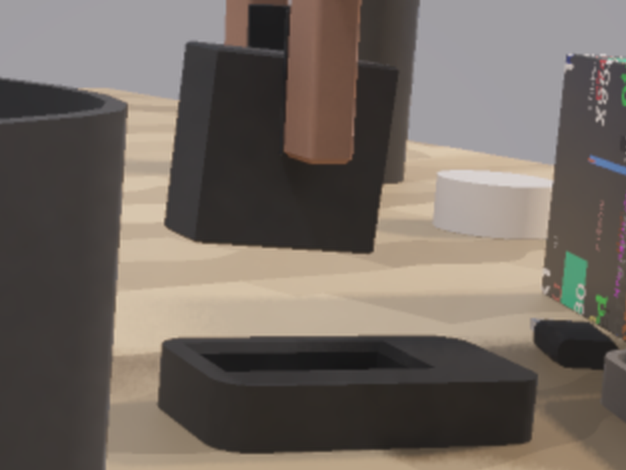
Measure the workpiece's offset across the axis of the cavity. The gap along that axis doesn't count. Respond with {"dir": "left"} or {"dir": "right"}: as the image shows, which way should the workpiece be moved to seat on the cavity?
{"dir": "right"}

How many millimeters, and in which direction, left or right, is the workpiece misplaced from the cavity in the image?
9.9 mm, left

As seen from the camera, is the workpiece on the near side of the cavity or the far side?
near

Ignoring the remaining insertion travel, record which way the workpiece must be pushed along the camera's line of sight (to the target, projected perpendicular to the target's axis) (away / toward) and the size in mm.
Away, 25.4 mm

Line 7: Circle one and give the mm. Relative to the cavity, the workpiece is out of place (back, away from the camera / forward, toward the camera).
Forward, toward the camera, 25.4 mm

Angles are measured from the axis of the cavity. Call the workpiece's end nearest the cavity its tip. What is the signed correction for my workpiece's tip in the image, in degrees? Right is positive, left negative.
3°
